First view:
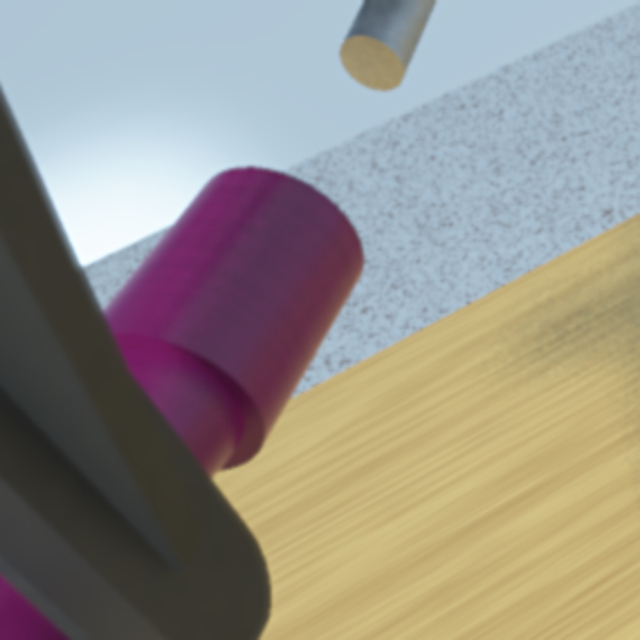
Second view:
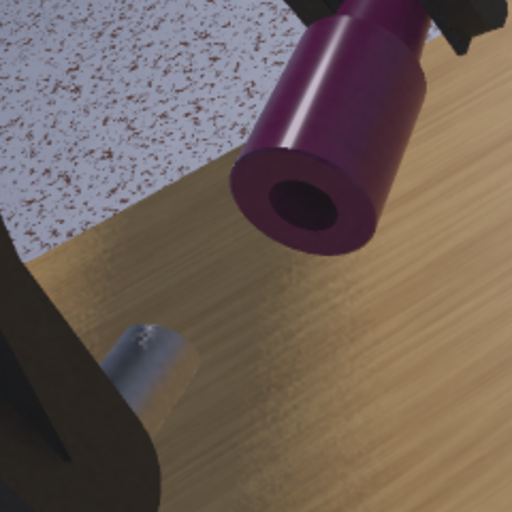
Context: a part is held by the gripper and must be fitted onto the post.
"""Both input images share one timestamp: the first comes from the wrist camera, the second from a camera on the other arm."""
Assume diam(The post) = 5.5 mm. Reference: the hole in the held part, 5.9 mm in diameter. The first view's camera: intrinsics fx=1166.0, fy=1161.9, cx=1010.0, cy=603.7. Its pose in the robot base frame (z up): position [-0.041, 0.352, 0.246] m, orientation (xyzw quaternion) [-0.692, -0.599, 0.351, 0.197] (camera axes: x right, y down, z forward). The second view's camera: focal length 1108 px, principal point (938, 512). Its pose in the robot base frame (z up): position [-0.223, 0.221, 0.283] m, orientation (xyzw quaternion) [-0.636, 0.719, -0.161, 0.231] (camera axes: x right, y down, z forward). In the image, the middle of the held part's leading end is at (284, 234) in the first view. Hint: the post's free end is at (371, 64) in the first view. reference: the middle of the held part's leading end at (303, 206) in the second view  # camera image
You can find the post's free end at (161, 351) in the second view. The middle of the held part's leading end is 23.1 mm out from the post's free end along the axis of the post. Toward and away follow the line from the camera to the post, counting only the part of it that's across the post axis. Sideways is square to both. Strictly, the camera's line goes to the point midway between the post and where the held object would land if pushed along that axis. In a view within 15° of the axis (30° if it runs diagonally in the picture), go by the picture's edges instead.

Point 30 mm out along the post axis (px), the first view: (277, 266)
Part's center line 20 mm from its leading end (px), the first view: (184, 379)
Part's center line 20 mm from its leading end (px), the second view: (356, 88)
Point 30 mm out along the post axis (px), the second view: (293, 161)
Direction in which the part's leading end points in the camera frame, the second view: [0.06, 0.80, -0.60]
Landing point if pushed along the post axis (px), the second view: (204, 359)
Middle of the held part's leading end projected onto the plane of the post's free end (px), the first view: (355, 84)
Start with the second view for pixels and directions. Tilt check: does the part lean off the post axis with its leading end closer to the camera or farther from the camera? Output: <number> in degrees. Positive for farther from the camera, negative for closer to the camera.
3.2
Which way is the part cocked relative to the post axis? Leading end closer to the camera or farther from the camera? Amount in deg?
3.2 degrees farther
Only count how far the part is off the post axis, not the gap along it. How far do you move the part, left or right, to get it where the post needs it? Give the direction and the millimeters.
3 mm left
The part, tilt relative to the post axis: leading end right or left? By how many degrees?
5.3 degrees right
